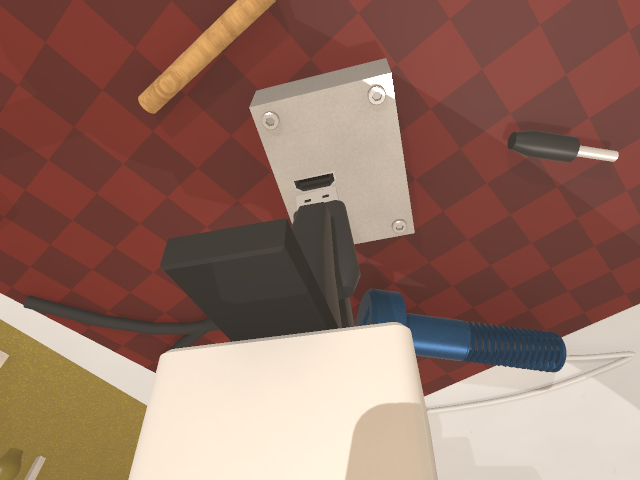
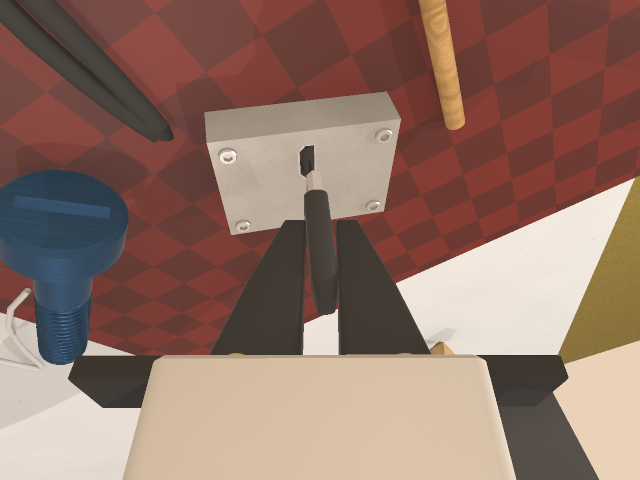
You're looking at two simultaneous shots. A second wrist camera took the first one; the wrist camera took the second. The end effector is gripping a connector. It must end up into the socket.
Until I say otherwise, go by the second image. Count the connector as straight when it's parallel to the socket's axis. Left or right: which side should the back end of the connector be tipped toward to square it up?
Right

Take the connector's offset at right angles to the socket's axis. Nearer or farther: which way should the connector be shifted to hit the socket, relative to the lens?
Nearer

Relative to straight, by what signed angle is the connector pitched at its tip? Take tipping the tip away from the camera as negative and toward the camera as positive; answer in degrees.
+4°
